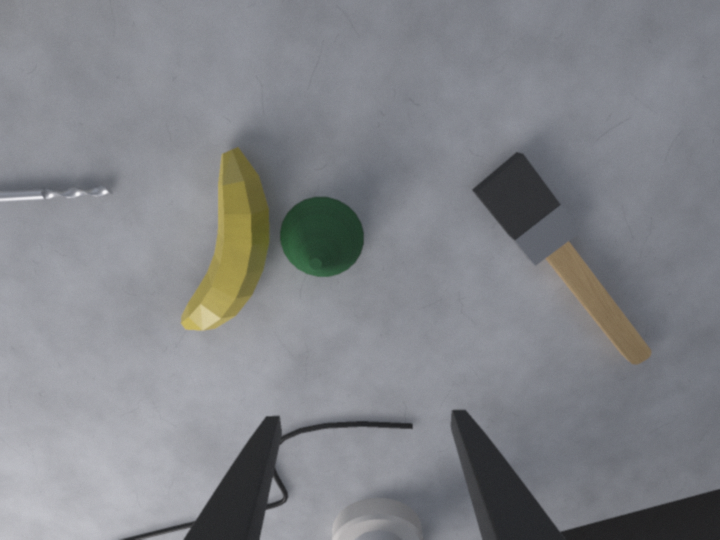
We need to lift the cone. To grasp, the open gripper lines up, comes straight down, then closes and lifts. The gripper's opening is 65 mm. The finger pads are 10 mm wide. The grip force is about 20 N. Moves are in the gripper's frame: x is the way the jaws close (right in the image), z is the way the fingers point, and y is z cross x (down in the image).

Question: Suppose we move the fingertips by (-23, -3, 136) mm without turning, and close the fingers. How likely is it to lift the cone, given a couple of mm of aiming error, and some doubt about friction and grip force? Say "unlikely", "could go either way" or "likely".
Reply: unlikely
